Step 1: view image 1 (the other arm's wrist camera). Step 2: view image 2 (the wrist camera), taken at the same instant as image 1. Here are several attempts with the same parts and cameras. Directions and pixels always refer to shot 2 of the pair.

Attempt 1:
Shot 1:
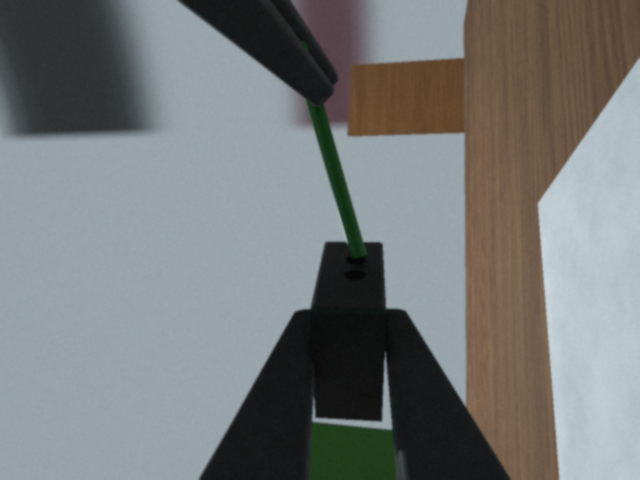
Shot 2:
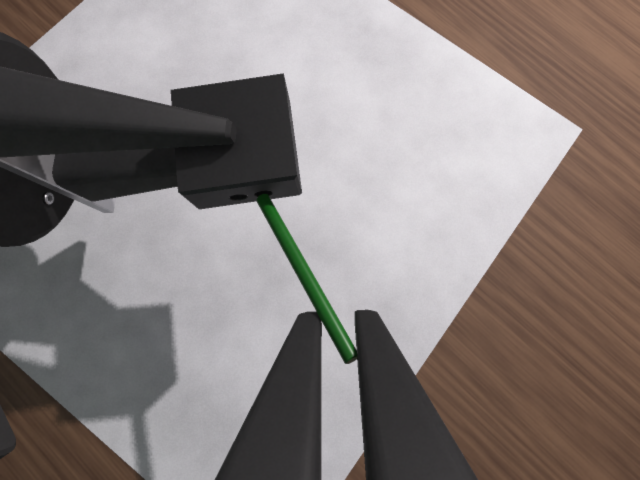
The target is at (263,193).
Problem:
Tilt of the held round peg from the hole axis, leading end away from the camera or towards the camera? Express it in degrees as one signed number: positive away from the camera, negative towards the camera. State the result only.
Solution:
21

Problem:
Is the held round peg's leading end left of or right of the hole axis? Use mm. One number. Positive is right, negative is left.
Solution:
-0.6

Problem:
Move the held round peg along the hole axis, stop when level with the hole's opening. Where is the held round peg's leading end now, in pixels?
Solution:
(261,195)

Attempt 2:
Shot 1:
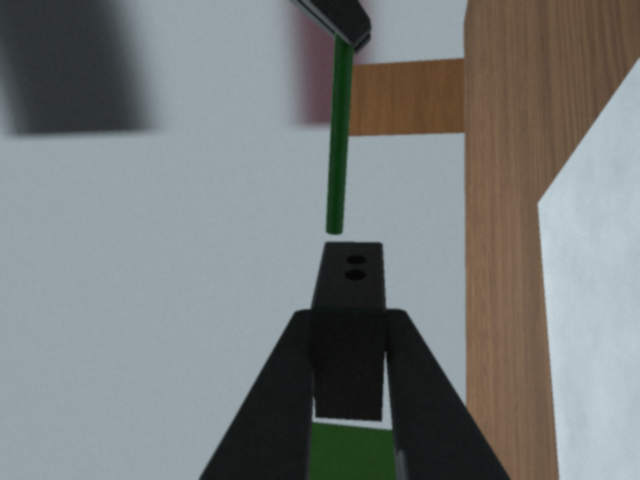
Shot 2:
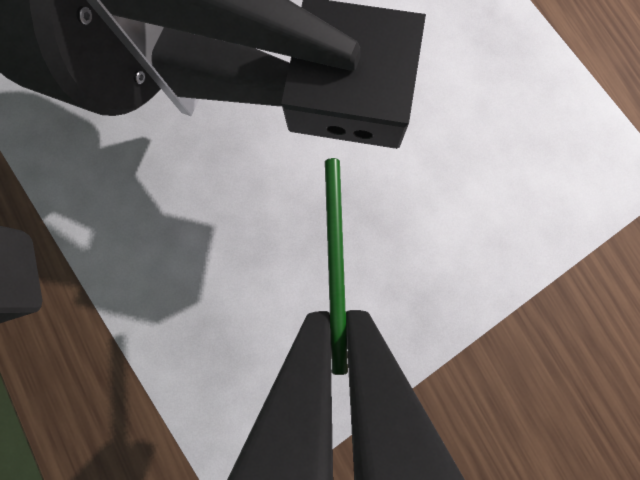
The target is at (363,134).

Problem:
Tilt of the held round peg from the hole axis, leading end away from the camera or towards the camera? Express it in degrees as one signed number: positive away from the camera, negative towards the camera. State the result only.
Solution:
-3

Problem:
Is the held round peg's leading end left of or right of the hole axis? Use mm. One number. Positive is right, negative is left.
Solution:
-8.2

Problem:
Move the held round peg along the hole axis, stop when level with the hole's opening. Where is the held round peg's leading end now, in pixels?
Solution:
(338,123)

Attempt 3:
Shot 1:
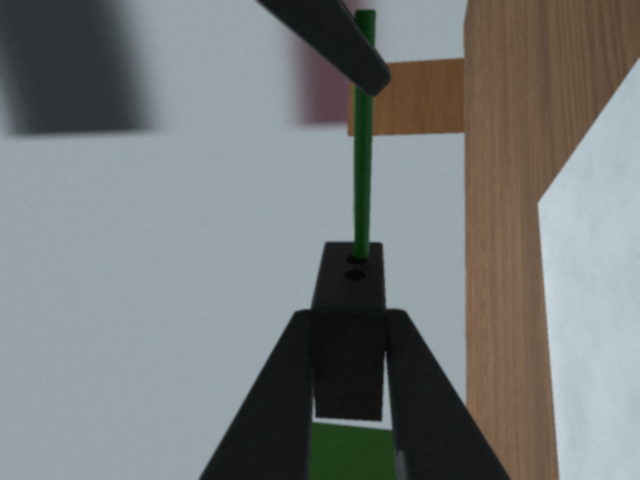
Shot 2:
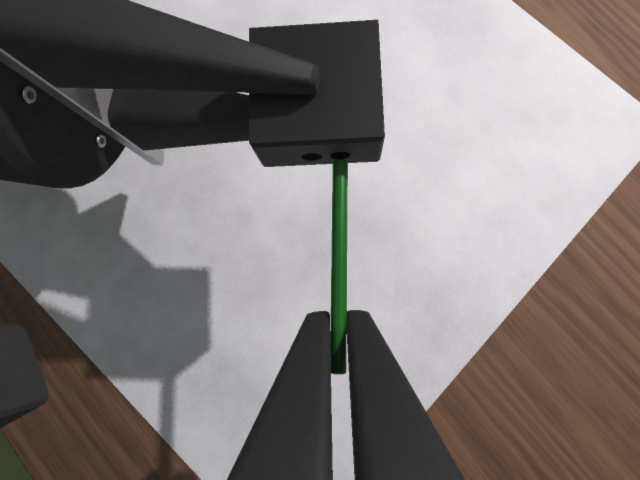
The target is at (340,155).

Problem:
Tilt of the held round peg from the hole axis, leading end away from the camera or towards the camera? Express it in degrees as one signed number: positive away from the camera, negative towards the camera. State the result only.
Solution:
-1

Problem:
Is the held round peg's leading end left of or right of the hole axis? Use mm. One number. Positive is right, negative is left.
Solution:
0.0

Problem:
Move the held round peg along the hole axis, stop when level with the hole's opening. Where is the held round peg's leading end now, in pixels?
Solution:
(340,157)

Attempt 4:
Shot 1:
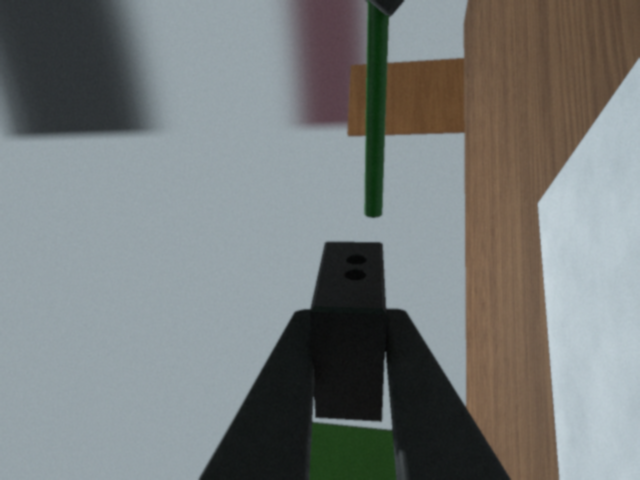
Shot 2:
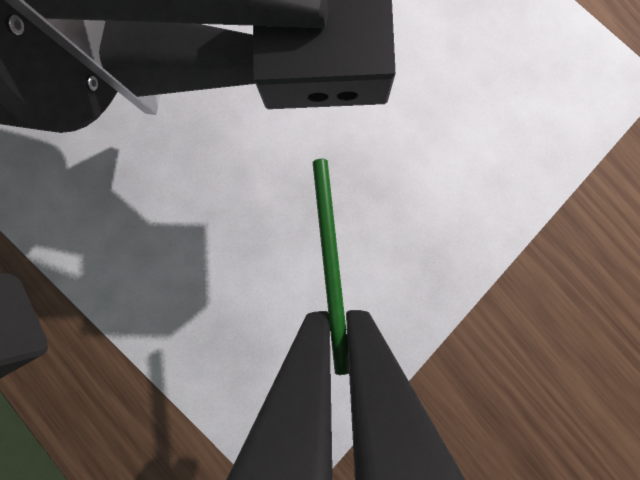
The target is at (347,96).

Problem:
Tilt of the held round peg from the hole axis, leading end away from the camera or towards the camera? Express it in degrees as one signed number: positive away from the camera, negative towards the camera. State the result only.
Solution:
0

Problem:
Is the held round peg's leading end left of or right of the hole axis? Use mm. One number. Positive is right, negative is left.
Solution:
-9.0

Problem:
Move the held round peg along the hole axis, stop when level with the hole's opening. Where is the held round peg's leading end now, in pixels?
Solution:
(318,103)

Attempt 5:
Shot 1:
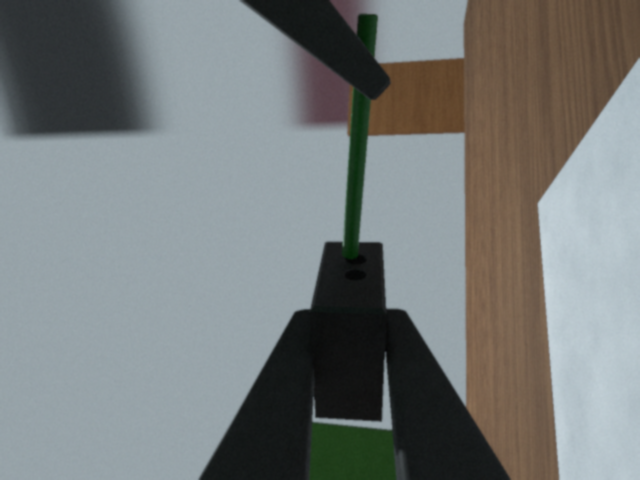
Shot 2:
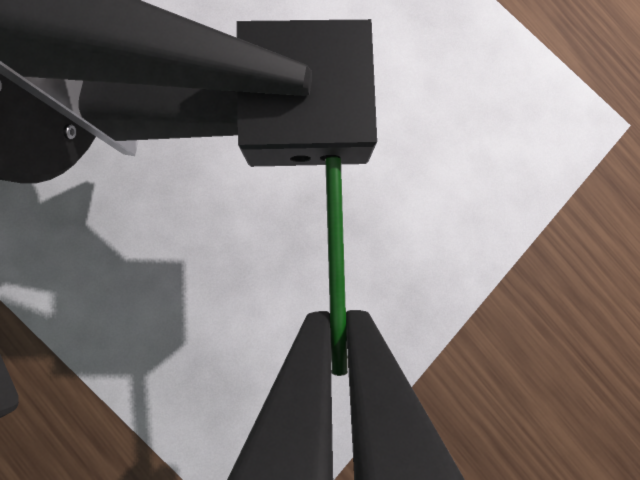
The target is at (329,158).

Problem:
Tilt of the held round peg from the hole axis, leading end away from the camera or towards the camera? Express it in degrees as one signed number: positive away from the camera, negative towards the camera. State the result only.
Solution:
-4

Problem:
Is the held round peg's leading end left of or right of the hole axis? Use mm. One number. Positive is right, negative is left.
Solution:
1.0

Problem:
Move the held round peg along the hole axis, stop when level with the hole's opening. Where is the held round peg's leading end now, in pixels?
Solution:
(333,156)

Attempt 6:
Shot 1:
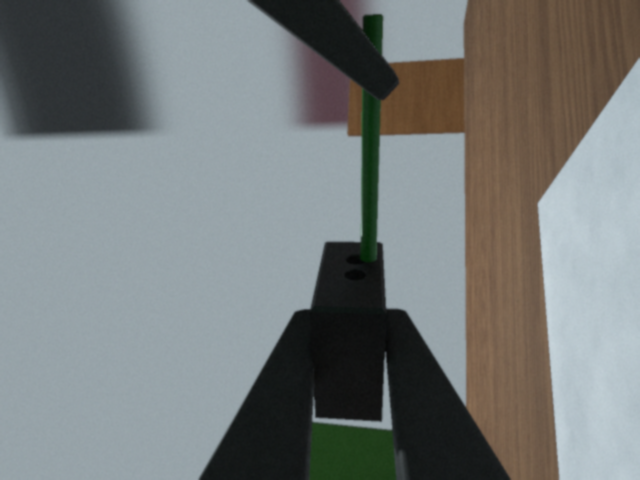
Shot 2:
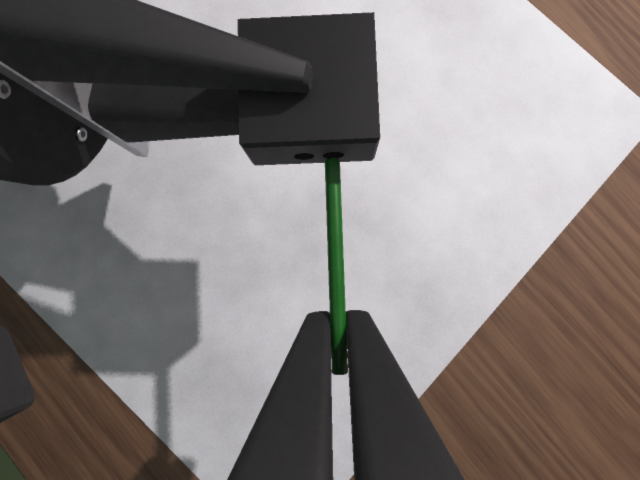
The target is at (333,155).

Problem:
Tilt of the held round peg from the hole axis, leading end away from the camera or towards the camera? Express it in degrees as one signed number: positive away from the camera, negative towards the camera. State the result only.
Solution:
0

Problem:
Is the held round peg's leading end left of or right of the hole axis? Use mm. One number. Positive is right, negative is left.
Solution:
-0.4

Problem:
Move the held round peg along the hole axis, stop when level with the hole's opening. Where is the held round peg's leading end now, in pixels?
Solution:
(332,159)
